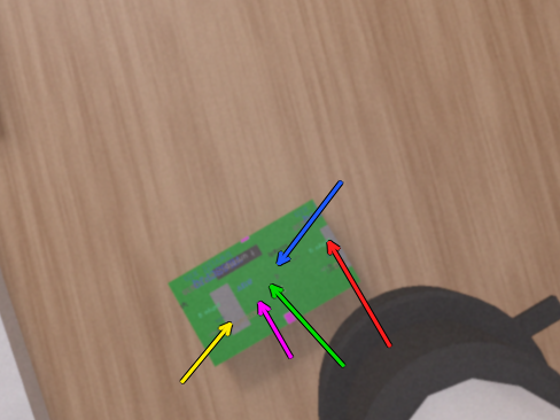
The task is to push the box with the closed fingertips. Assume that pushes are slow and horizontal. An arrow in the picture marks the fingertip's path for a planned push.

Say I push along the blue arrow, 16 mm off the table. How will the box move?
It slides along with almost no turn.
